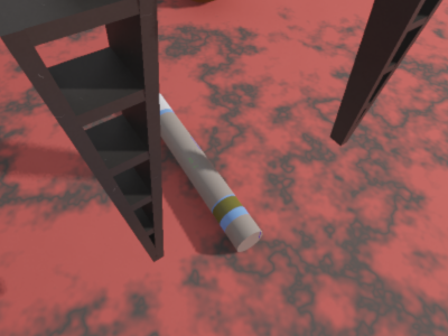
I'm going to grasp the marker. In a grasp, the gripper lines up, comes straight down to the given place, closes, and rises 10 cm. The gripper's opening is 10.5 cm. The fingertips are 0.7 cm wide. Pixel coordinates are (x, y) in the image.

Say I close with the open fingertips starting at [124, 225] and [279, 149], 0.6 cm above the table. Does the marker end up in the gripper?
Yes
